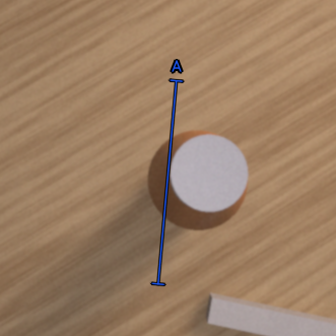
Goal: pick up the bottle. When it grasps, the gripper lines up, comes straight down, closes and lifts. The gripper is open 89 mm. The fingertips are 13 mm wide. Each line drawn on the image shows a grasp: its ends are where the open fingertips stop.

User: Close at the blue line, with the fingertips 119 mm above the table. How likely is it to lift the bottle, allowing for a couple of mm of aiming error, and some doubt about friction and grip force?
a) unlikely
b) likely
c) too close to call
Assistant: a
